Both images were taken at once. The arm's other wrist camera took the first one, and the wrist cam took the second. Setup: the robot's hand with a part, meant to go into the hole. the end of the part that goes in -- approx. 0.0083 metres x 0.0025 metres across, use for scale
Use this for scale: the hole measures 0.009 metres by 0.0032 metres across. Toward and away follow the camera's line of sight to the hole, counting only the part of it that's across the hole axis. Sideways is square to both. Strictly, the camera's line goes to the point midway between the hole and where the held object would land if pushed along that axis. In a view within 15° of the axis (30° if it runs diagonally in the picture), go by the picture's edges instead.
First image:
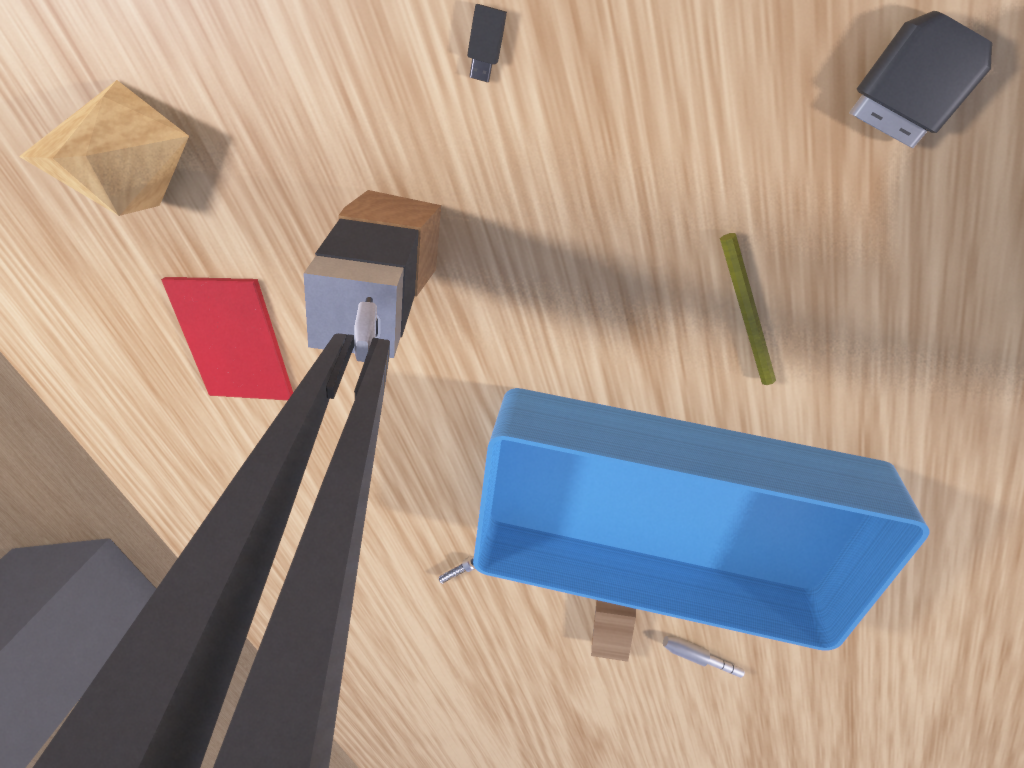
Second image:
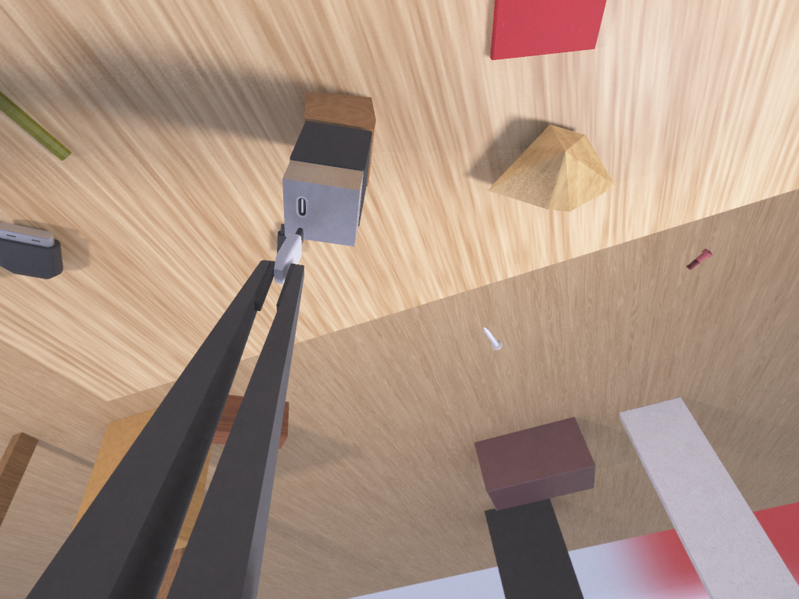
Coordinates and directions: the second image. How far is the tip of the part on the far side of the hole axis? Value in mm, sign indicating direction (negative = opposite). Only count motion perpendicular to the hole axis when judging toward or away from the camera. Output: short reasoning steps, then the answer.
The second image: leading end at (300, 235), hole at (301, 207)
The first image: leading end at (369, 307), hole at (373, 326)
Let g be the gap along the axis, d the offset away from the second image's camera, and s the offset to the right in the second image
s ≈ 3.2 mm
In the second image it looks 11.4 mm out along the axis: 0.6 g + 0.8 d - 0.01 s = 11.4
In the first image it looks -5.6 mm out along the axis: 0.54 g - 0.84 d + 0.03 s = -5.6
Solving: g = 5.4 mm, d = 10.2 mm
Final answer: 10.2
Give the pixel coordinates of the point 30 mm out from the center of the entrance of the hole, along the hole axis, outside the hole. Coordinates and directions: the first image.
(354, 374)
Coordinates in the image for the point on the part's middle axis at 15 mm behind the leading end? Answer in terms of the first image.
(365, 330)
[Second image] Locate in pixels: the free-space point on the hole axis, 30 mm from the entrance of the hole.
(286, 252)
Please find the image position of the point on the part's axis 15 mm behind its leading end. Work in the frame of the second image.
(289, 256)
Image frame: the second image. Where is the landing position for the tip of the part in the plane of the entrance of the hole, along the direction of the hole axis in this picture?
(303, 227)
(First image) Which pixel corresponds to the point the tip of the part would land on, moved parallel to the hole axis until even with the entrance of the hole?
(372, 300)
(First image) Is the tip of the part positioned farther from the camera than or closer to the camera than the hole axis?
Closer
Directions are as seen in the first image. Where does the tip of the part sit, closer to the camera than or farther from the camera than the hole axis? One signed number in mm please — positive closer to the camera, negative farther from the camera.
10.0
